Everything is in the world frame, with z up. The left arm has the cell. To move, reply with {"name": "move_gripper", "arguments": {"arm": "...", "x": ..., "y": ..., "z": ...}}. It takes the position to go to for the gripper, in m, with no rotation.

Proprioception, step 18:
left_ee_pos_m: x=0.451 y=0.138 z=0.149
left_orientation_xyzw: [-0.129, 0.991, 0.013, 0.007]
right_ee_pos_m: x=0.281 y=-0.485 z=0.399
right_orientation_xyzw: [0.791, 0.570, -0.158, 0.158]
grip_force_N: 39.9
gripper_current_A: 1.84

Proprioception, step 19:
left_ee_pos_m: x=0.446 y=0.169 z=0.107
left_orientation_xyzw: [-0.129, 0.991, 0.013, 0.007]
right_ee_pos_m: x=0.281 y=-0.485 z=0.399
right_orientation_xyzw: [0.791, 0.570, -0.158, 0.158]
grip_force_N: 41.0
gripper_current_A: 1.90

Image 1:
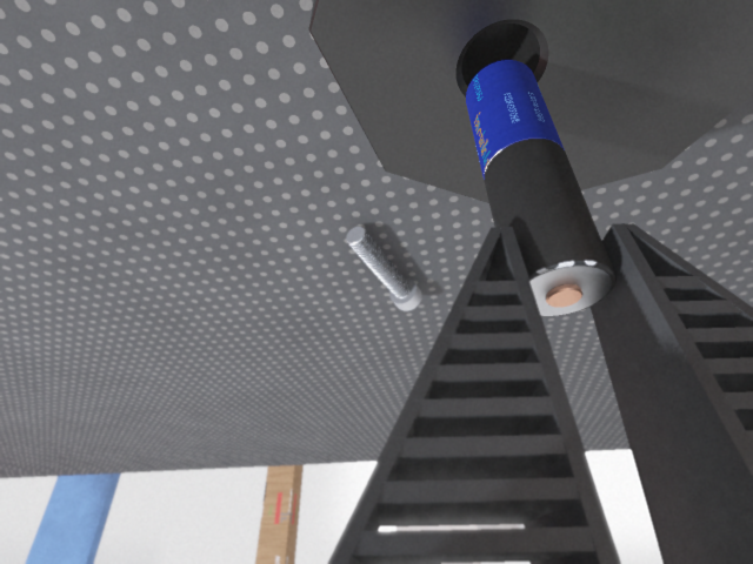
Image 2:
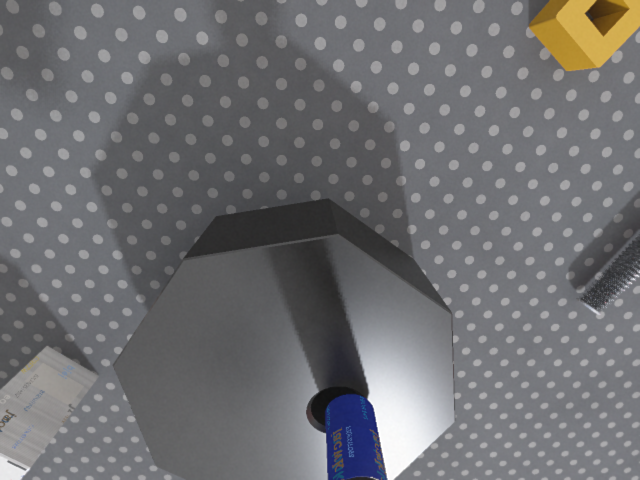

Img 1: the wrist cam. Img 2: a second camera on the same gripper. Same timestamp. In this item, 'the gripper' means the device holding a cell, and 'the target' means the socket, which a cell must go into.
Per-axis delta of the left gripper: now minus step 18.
x=-0.005 y=0.031 z=-0.042
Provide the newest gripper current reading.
1.90 A
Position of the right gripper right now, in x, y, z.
x=0.281 y=-0.485 z=0.399
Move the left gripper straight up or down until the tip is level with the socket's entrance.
{"name": "move_gripper", "arguments": {"arm": "left", "x": 0.446, "y": 0.169, "z": 0.103}}
